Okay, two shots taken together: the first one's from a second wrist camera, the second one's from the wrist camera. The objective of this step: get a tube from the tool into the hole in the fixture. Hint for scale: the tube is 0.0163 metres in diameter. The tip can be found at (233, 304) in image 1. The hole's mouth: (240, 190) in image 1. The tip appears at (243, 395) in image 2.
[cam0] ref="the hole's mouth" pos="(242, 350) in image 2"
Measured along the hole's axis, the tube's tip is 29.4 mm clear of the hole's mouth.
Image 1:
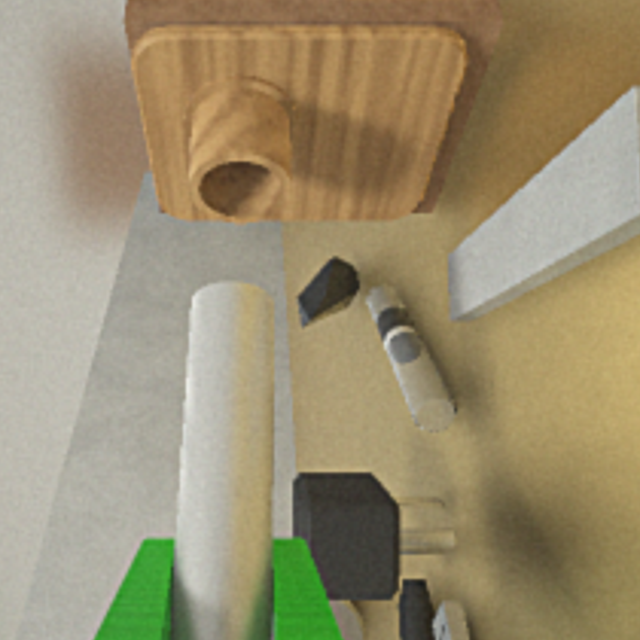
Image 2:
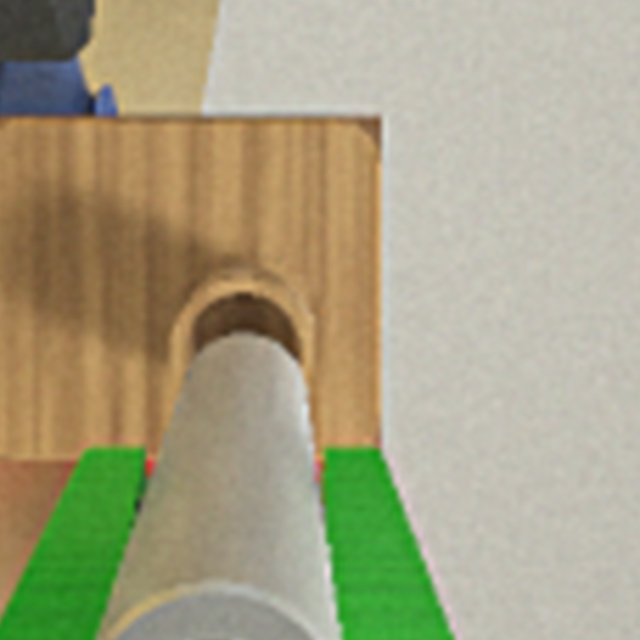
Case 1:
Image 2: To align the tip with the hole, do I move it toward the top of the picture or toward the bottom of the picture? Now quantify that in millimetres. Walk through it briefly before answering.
Tip at (243, 395), hole at (242, 350)
Gap along the axis ≈ 29.4 mm
Pushed straight in, it lands at (250, 355)
Its miss has a component of 5.2 px toward the bottom of the picture
Scale that way ≈ 6.45 px/mm
Offset = 5.2 / 6.45 = 0.8 mm
So: Up, 0.8 mm
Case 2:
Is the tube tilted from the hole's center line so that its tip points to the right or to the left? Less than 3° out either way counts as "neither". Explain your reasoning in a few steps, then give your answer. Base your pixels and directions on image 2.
Tip at (243, 395)
50 mm back along its center line: (232, 514)
If it were straight, that would be at (223, 511)
The difference has a component of 9.0 px to the right
At about 11.0 px/mm, that's 9.0 / 11.0 = 0.8 mm
Its rear end leans asin(0.8 / 50) = 1° that way, so its tip points to the left
So: neither
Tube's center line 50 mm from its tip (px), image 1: (223, 563)
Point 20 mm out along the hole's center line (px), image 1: (239, 267)
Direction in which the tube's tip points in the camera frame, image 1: [0.02, -0.90, 0.44]
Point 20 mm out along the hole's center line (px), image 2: (237, 375)
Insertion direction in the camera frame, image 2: [0.00, -0.01, 1.00]
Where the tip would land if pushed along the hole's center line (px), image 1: (234, 188)
